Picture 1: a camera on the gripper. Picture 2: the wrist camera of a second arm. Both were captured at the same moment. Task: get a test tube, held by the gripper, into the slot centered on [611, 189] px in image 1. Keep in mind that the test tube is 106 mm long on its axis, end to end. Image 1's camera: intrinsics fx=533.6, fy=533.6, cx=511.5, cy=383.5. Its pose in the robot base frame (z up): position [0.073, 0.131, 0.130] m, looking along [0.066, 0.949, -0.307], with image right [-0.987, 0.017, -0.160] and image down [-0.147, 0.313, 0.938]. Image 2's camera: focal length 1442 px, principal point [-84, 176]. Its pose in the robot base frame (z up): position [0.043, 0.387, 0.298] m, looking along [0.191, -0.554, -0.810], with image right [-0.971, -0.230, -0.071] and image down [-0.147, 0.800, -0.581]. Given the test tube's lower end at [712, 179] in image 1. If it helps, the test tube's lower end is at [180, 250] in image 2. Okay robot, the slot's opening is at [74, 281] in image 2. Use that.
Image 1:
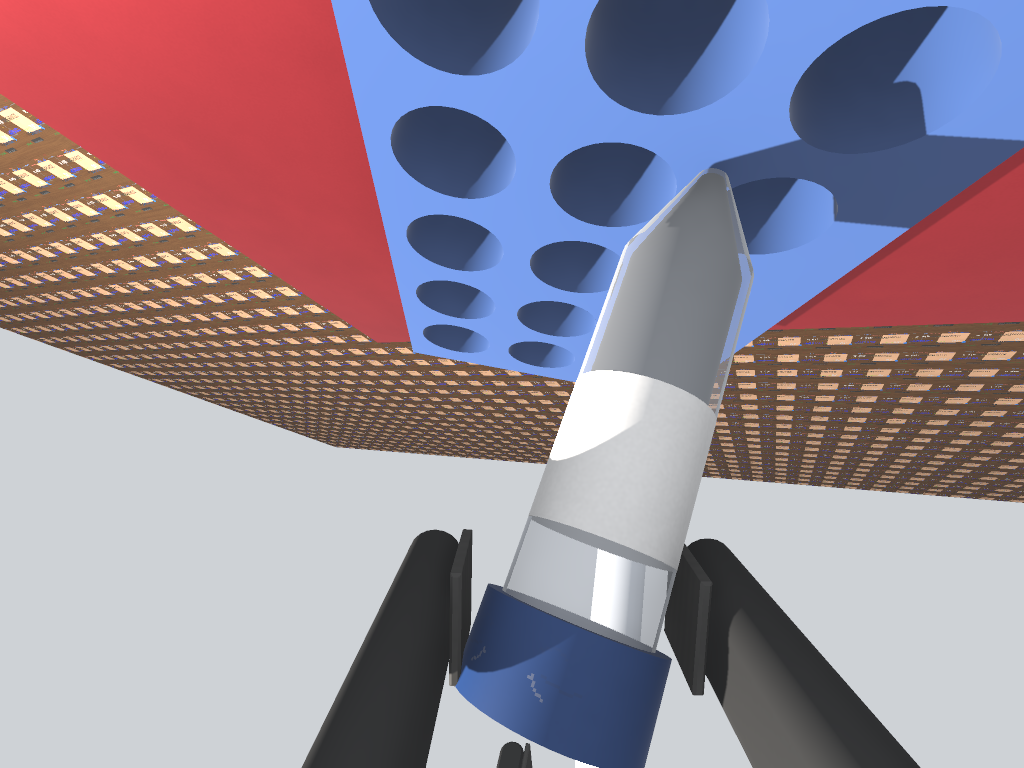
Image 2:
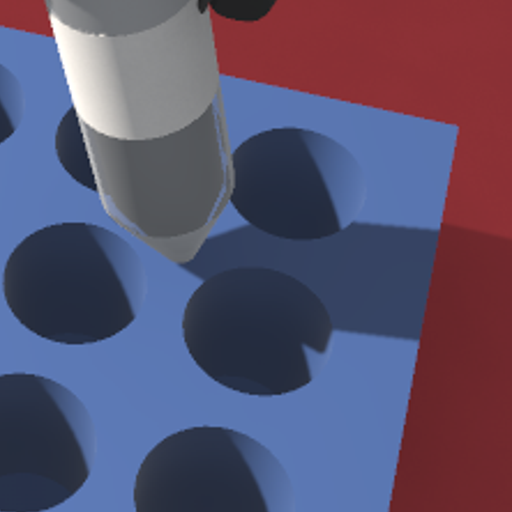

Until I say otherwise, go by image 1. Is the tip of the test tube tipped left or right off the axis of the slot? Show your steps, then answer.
Tip at [712, 179]
50 mm back along its center line: [647, 391]
If it were straight, that would be at [700, 404]
The difference has a component of 55.0 px left
At about 5.7 px/mm, that's 55.0 / 5.7 = 9.6 mm
Its rear end leans asin(9.6 / 50) = 11° that way, so its tip points right
Answer: Right
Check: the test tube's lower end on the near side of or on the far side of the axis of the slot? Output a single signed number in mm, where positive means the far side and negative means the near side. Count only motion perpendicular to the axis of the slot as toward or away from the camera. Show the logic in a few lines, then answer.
Image 1: tip at [712, 179], slot at [611, 189]
Image 2: tip at [180, 250], slot at [74, 281]
Let g be the gap along the axis, d the offset away from image 1's camera, and s the offset to the right in image 1
s ≈ 21.5 mm
In image 1 it looks -3.3 mm out along the axis: 0.78 g + 0.63 d - 0.06 s = -3.3
In image 2 it looks 7.3 mm out along the axis: 0.52 g - 0.85 d + 0.03 s = 7.3
Solving: g = 2.5 mm, d = -6.3 mm
Answer: -6.3
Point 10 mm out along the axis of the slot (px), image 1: [607, 225]
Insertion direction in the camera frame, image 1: [0.16, -0.94, 0.31]
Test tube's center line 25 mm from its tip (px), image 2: [164, 176]
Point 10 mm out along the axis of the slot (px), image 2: [75, 255]
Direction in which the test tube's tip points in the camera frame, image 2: [0.26, 0.60, 0.76]
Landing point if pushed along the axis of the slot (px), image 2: [180, 256]
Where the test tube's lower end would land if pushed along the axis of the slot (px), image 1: [713, 169]
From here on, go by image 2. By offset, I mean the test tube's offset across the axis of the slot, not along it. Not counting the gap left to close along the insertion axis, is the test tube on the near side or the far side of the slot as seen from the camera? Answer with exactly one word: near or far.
far
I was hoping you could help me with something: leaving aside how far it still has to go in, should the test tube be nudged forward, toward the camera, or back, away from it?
forward
